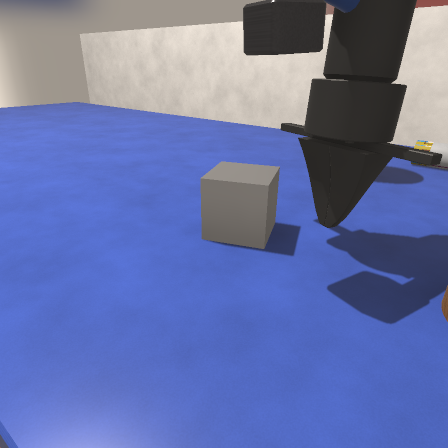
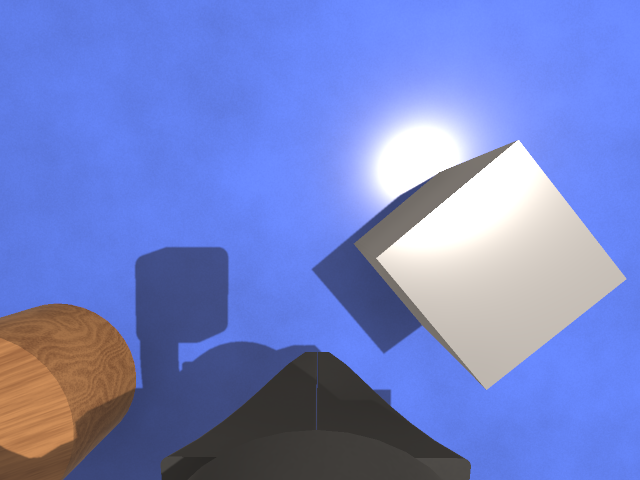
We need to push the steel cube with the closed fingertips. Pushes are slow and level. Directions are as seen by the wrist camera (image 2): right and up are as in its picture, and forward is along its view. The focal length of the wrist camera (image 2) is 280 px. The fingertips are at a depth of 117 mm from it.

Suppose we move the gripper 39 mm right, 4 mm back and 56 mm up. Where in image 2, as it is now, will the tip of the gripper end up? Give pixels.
(414, 225)

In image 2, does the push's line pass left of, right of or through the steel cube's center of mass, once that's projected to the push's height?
Left of it

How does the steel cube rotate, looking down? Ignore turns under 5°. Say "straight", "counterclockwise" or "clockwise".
clockwise

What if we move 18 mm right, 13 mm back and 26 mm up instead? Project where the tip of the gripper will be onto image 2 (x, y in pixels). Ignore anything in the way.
(365, 305)

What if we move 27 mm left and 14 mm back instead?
(242, 376)

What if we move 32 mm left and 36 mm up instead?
(240, 272)

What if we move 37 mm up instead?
(317, 270)

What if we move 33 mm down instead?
(317, 438)

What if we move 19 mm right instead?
(362, 359)
